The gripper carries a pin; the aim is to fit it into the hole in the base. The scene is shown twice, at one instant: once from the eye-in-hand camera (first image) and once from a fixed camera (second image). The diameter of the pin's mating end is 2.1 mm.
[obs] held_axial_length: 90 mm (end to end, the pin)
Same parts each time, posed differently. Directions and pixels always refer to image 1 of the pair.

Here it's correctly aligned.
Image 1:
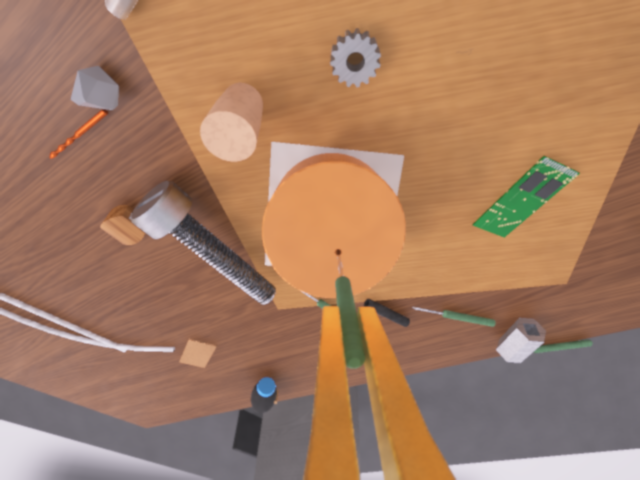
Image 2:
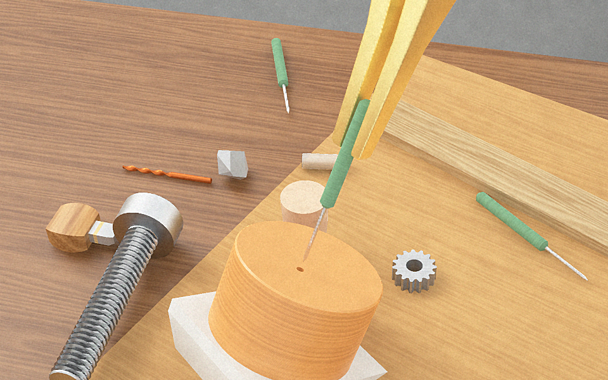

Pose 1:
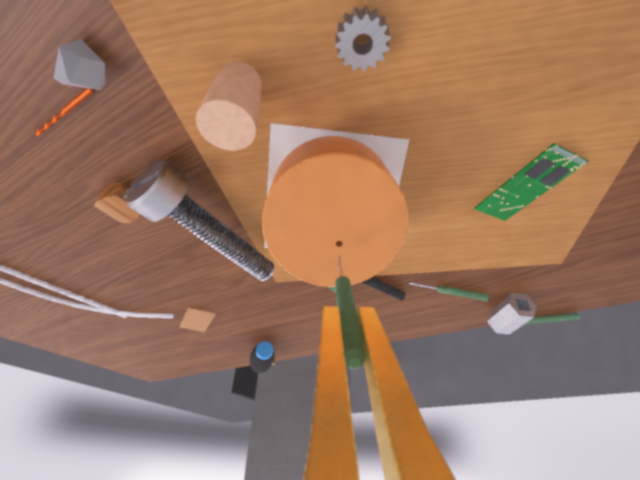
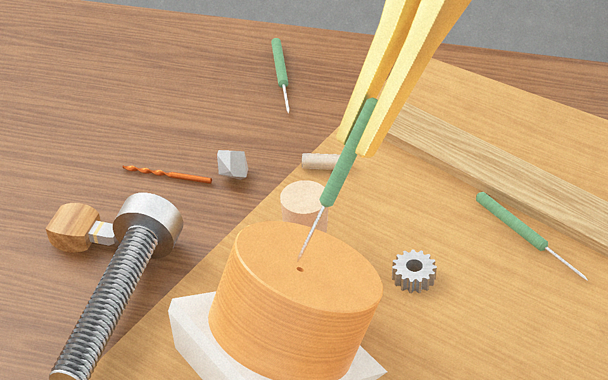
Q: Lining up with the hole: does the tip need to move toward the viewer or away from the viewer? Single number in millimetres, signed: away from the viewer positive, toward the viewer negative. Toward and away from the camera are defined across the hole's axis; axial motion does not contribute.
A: -4.4
